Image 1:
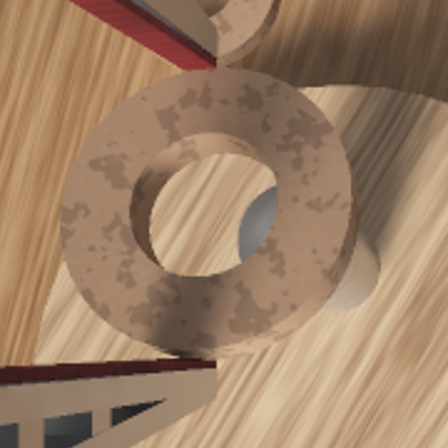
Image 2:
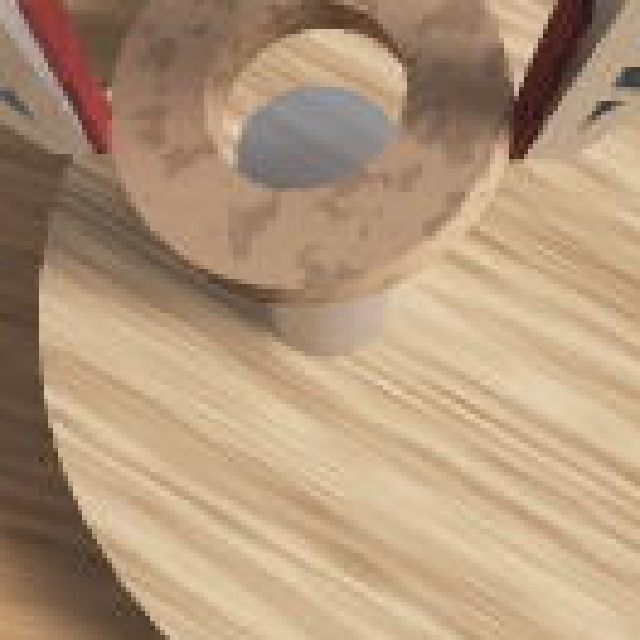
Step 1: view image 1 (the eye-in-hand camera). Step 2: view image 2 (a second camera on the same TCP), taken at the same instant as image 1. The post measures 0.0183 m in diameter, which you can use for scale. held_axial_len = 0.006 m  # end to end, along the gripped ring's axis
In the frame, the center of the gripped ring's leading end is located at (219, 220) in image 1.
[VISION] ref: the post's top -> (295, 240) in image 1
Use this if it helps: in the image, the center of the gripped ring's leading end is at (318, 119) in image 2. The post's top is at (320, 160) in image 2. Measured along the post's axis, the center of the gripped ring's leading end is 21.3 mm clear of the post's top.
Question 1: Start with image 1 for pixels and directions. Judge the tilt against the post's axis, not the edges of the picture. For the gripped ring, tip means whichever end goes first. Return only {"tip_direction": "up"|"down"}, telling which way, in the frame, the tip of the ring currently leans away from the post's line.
{"tip_direction": "down"}

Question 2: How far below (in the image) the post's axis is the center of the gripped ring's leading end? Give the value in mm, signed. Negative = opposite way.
0.3

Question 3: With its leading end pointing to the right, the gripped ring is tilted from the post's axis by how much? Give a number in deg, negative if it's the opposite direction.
3

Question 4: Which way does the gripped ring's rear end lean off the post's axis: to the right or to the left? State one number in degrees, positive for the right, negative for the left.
-3
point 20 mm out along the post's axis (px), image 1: (264, 219)
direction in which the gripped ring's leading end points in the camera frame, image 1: [0.13, 0.24, 0.96]
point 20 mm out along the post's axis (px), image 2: (316, 73)
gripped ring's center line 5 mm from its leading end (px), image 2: (306, 98)
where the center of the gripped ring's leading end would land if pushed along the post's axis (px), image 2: (322, 207)
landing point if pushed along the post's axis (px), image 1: (259, 242)

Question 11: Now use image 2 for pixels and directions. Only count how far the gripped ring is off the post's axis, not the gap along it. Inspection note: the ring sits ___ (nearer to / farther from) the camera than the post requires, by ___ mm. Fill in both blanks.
Nearer to, 5.6 mm

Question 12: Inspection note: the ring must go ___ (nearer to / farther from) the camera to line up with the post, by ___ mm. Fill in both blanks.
Farther from, 5.6 mm

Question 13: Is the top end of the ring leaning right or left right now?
Left

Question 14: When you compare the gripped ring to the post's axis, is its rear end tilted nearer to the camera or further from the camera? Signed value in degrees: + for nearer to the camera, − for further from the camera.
2

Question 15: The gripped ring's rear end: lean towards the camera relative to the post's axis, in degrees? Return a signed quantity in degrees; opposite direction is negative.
2
